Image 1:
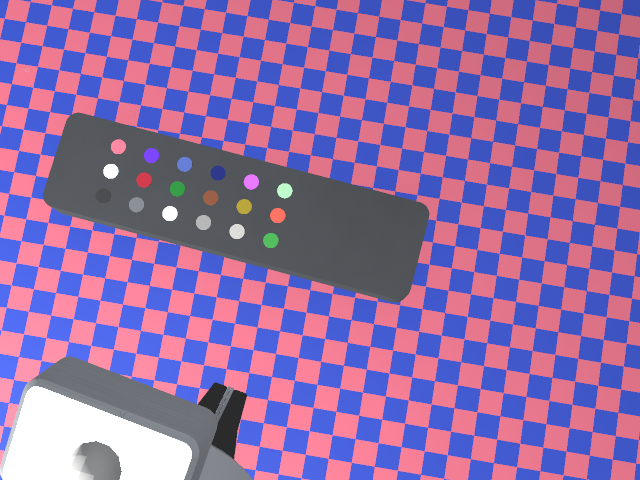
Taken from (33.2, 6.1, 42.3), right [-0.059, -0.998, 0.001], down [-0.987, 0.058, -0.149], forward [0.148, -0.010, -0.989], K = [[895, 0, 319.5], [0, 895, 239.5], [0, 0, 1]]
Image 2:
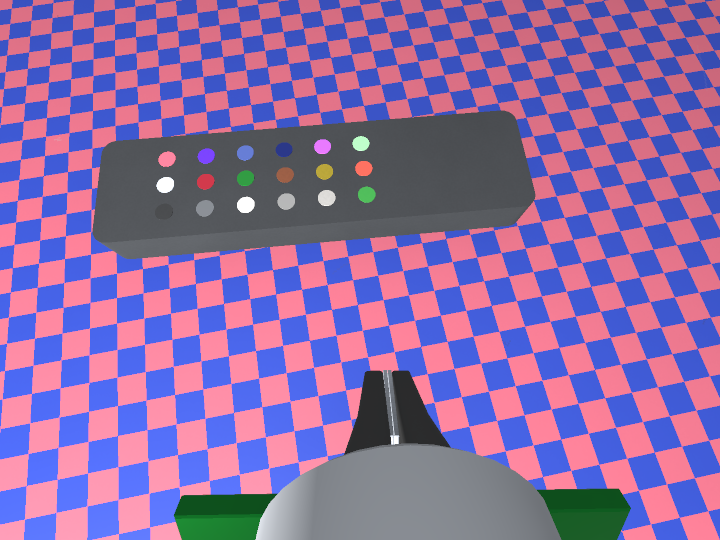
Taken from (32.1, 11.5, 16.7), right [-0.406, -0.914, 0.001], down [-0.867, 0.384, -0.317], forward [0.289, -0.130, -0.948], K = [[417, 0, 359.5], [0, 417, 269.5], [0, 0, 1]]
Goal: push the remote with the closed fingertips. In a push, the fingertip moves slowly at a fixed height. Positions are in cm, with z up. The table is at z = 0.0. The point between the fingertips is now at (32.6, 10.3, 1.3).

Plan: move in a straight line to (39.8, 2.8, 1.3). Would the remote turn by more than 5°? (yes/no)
yes
